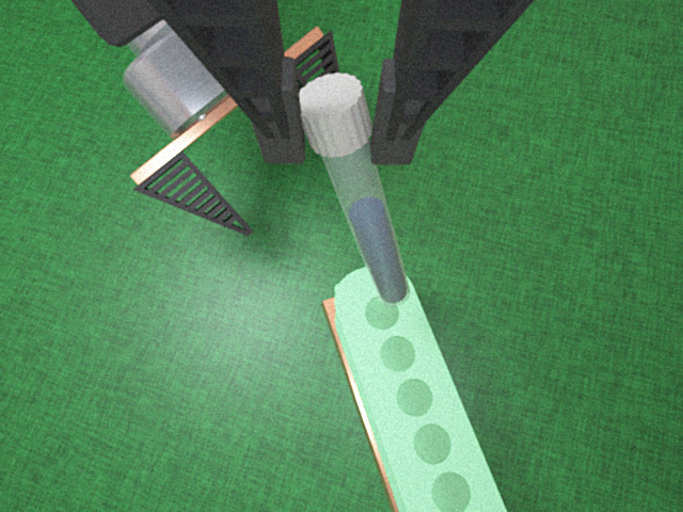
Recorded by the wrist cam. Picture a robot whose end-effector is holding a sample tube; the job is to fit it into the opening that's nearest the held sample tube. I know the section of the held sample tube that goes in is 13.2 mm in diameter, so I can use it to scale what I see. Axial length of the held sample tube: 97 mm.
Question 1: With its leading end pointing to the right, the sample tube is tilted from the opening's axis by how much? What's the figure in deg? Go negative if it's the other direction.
15

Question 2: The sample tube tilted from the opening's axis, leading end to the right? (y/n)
Yes

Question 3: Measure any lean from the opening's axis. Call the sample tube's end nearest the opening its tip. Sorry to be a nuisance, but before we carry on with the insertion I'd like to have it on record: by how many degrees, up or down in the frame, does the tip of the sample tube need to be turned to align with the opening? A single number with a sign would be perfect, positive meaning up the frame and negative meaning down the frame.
+14°

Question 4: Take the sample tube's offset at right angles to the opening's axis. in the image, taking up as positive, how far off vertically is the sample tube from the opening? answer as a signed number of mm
+1.1 mm
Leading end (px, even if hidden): [394, 293]
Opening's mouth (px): [382, 312]
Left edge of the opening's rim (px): [364, 312]
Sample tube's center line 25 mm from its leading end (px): [382, 260]
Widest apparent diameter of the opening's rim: 35 px
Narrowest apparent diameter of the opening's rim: 33 px
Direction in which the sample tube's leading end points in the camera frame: [0.24, 0.55, 0.80]
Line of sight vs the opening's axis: 14°
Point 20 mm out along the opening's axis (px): [386, 302]
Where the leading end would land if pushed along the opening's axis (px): [385, 310]
